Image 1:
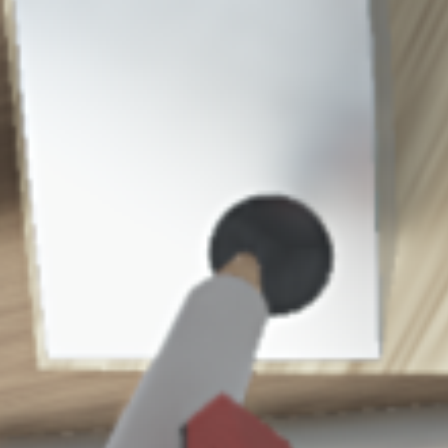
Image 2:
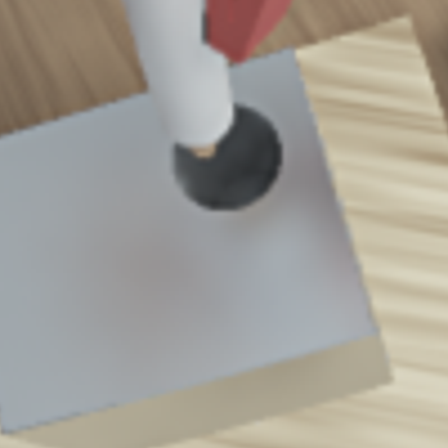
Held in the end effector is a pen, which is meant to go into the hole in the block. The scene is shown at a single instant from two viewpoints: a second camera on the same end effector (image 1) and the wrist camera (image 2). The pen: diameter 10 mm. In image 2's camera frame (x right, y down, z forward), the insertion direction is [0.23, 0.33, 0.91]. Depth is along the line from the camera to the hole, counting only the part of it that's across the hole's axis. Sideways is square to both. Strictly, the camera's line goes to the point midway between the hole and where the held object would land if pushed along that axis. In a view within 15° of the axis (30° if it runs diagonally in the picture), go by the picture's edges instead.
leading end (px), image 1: (251, 250)
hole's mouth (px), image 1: (270, 256)
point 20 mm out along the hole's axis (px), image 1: (246, 299)
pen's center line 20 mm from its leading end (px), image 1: (225, 314)
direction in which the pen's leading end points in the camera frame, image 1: [0.25, -0.39, 0.89]
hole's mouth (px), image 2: (226, 156)
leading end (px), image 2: (206, 158)
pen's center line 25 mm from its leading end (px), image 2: (192, 99)
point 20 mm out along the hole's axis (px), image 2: (202, 116)
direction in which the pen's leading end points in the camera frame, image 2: [0.12, 0.36, 0.93]
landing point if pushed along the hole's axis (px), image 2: (213, 169)
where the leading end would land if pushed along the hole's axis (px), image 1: (258, 239)

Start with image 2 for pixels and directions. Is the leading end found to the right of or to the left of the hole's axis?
left

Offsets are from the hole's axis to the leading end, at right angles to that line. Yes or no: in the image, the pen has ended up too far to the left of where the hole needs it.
Yes

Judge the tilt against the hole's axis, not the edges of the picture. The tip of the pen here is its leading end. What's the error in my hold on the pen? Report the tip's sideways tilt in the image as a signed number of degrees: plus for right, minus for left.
-6°

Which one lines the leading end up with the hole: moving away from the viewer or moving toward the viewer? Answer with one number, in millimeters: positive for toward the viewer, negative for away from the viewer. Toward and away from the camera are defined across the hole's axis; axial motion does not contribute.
-1

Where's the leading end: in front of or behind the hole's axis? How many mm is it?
1 mm in front
